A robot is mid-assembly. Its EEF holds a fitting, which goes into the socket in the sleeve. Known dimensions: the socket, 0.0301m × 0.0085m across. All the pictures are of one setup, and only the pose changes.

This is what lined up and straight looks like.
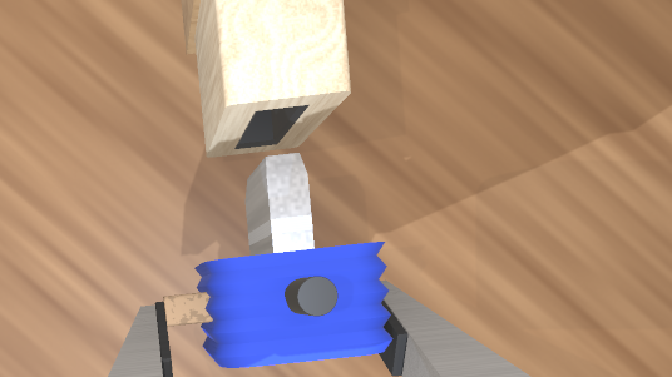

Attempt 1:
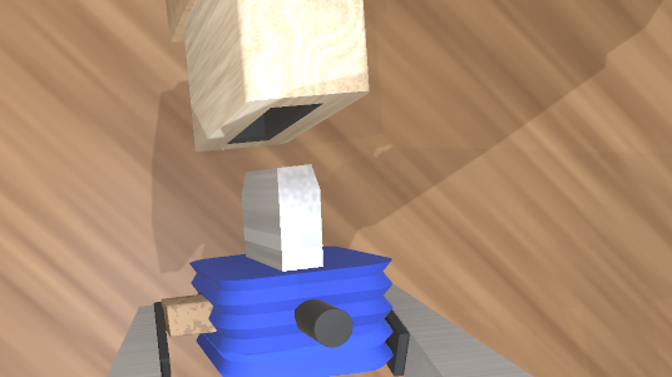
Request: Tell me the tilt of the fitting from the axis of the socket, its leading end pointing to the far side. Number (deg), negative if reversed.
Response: -7
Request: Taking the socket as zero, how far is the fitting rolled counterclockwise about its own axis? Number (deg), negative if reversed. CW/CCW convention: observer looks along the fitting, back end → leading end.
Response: 3
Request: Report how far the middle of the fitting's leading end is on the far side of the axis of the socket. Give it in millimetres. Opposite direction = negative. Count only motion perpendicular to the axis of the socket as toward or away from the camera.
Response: -2.0

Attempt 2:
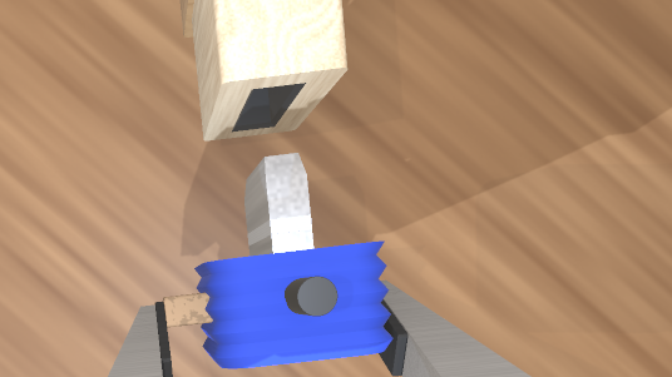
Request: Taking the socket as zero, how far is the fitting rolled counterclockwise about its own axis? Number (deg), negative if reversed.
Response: 0
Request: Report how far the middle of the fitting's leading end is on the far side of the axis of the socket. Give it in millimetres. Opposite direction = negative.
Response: 0.2

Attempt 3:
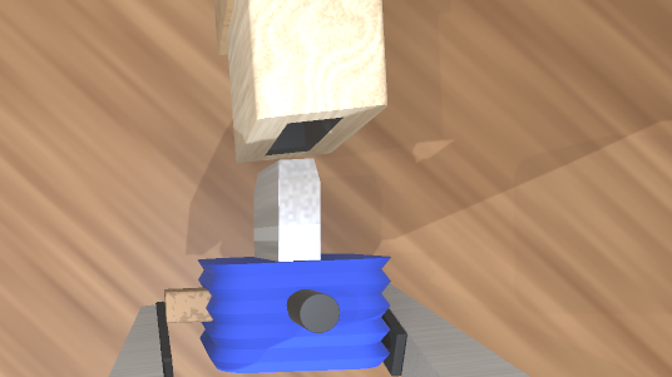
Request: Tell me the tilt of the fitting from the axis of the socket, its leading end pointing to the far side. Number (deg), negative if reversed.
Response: -3
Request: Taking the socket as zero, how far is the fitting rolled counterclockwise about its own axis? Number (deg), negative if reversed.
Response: -2

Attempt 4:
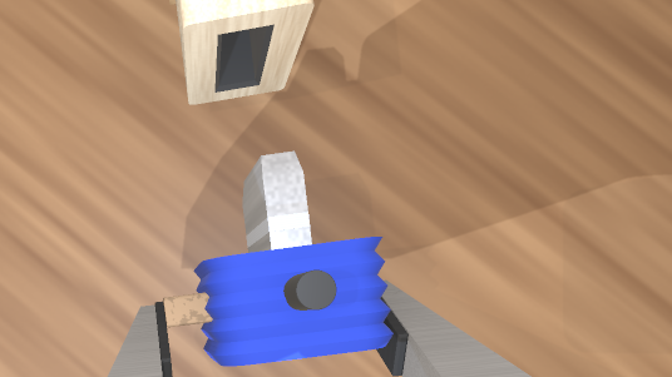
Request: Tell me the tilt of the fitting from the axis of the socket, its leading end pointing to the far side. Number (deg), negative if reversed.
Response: 0
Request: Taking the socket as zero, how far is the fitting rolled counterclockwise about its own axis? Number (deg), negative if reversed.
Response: -4
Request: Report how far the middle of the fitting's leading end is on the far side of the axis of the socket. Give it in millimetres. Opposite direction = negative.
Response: 6.2

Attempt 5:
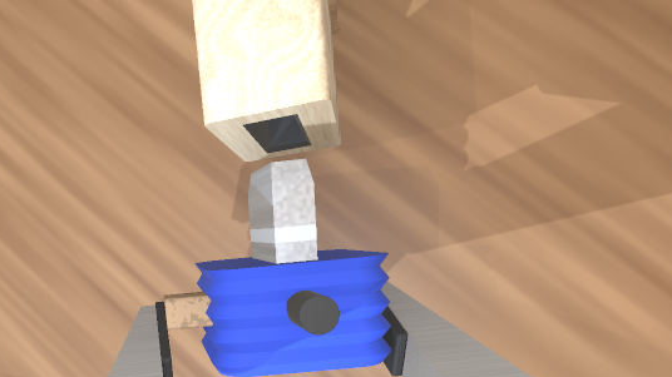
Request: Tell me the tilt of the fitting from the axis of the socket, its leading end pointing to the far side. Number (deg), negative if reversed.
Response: -5
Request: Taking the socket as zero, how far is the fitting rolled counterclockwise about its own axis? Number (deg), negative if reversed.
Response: -19
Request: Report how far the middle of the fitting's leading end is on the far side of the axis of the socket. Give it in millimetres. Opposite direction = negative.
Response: -1.7

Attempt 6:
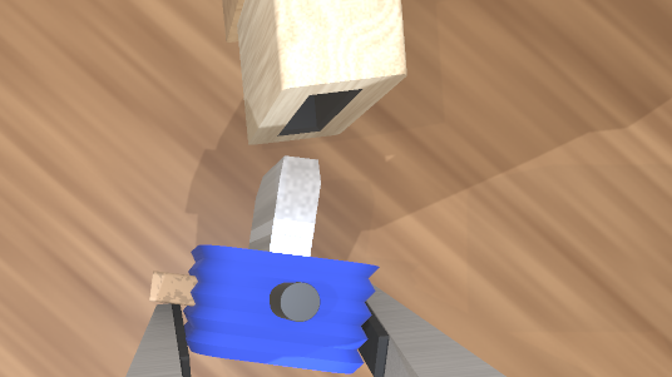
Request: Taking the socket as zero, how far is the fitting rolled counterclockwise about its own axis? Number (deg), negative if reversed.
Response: 0
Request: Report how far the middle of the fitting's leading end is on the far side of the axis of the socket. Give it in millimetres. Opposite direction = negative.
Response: -3.8

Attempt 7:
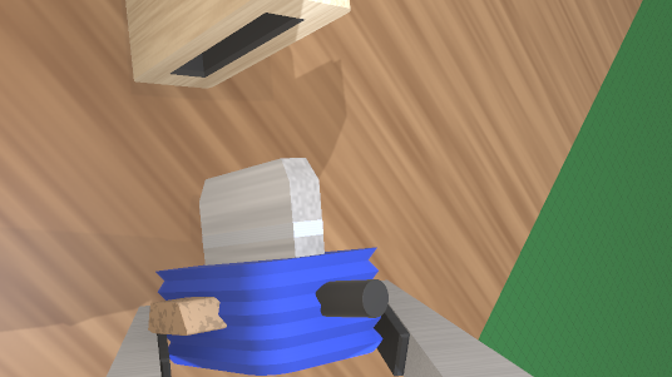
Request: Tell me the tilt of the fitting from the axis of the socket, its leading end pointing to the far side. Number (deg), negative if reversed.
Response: -3
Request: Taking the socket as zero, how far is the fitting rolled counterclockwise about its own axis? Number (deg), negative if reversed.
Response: 1
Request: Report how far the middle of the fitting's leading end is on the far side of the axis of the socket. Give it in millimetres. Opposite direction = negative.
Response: 1.3
